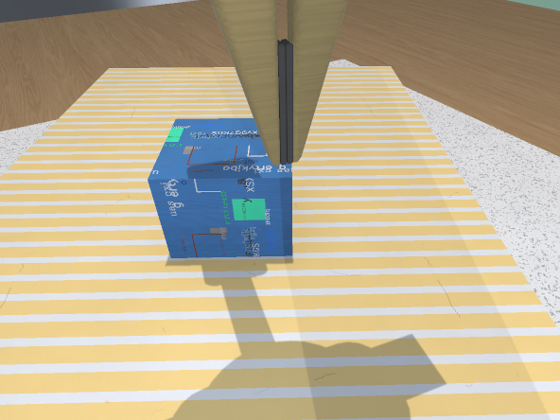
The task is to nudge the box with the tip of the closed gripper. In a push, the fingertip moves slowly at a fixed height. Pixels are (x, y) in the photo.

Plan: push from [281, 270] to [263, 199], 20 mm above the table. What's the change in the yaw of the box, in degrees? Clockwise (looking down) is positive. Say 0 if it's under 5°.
-25
